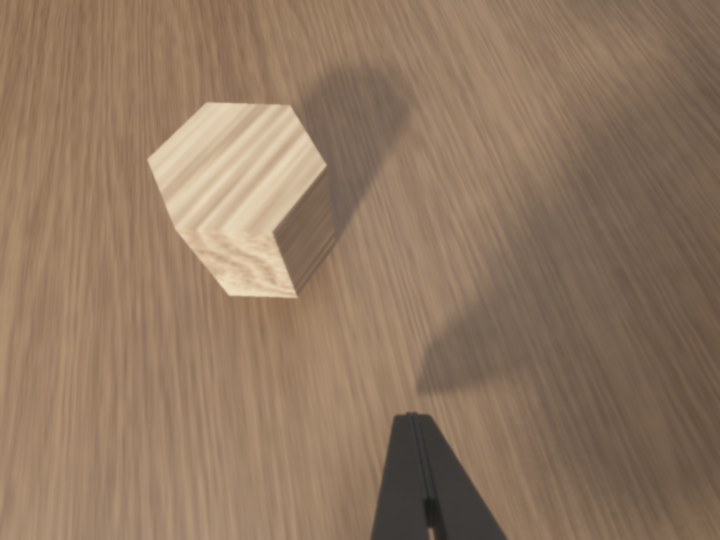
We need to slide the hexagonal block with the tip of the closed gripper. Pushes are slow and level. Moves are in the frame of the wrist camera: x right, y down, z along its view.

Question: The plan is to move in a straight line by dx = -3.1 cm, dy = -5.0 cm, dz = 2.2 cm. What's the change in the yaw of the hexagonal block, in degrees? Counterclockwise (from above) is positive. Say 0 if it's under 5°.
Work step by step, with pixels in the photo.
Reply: The push goes from (411, 425) to (300, 232).
In the photo, it goes mostly up.
The center of mass is at (256, 209). Projected to the push's height, it's at (263, 225).
The push's line passes right of the center of mass.
Pushing up, right of the center of mass, turns it counterclockwise.
Answer: 13
